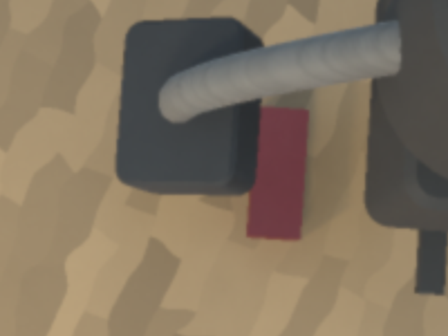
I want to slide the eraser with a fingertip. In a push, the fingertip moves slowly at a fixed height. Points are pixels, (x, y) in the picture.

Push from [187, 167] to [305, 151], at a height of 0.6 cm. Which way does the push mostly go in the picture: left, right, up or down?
right

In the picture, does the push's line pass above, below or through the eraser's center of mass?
Above it

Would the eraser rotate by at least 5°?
Yes.
